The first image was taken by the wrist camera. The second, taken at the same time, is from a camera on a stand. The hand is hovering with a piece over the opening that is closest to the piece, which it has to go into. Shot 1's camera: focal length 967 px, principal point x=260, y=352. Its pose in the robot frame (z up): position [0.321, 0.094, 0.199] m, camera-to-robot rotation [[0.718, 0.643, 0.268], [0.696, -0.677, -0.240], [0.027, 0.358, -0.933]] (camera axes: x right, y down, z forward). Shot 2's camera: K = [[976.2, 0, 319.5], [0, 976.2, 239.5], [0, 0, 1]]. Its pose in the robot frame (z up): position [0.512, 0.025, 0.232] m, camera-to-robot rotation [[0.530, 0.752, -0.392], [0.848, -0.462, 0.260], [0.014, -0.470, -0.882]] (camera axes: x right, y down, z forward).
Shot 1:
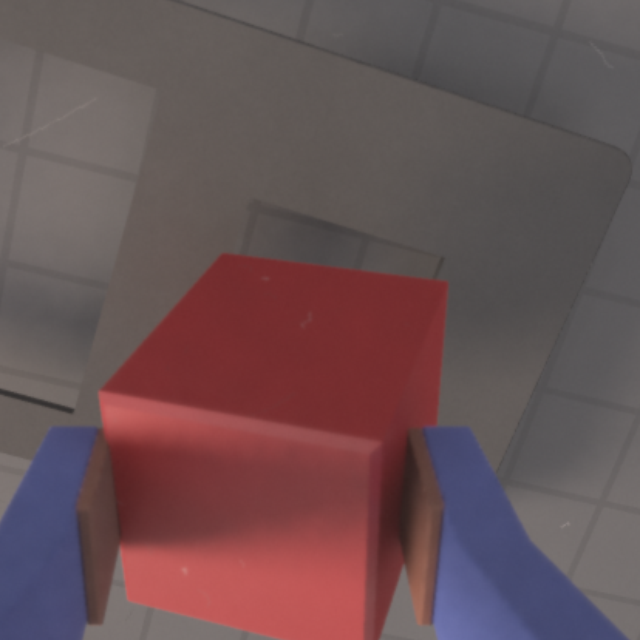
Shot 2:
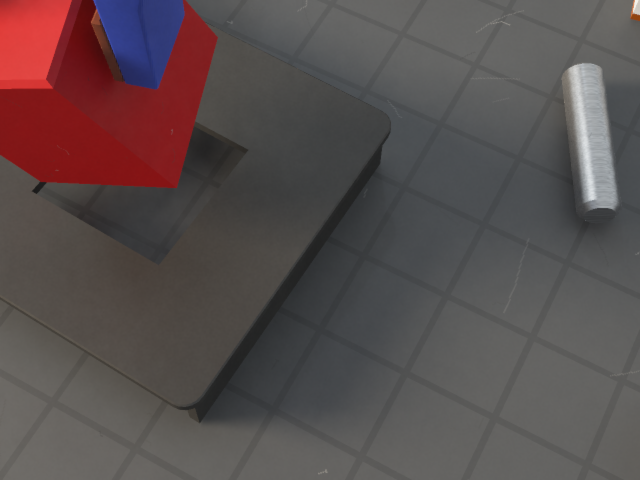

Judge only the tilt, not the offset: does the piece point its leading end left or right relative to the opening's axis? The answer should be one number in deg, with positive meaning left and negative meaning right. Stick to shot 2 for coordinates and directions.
-23
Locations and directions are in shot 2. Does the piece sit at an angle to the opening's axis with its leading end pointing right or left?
Right
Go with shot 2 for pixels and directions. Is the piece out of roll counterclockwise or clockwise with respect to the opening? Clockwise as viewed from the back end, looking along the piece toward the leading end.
Counterclockwise
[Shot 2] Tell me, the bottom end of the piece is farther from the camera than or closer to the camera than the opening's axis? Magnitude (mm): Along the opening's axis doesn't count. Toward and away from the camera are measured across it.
Farther, 0.3 mm
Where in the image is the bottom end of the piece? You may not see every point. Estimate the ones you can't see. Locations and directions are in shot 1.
x=332, y=362
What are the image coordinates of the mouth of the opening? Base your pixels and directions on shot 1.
x=315, y=321
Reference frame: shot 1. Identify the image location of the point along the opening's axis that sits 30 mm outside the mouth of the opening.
x=329, y=379
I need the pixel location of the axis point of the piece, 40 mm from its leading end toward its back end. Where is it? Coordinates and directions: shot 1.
x=253, y=505
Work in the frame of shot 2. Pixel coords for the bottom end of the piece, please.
x=131, y=112
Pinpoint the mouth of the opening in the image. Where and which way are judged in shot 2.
x=141, y=170
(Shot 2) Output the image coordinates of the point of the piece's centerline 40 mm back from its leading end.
x=22, y=18
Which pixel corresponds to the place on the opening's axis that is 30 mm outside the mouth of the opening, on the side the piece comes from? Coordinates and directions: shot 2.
x=122, y=100
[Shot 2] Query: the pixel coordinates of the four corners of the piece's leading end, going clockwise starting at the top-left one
x=91, y=48, x=214, y=44, x=176, y=185, x=49, y=179
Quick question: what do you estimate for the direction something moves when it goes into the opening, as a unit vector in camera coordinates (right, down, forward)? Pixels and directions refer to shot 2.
[-0.01, 0.47, 0.88]
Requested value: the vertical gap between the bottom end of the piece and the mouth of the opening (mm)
24.2 mm
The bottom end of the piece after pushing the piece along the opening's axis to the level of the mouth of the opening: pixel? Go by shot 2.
x=146, y=168
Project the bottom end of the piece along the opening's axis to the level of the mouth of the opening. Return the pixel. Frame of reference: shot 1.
x=320, y=317
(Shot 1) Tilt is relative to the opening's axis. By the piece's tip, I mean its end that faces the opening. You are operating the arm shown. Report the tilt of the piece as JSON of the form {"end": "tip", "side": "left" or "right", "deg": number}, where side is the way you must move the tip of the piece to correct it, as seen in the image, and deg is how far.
{"end": "tip", "side": "left", "deg": 23}
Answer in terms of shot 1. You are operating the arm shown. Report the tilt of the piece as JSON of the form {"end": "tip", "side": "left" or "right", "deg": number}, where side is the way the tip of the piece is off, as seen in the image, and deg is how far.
{"end": "tip", "side": "right", "deg": 23}
